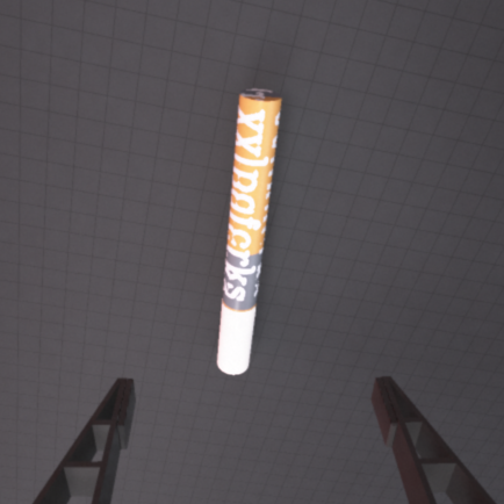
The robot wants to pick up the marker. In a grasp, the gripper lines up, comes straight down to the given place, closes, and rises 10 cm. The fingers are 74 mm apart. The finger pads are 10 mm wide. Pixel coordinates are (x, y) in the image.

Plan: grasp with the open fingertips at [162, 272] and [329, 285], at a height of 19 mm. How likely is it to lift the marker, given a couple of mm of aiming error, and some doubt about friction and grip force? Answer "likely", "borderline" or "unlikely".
unlikely
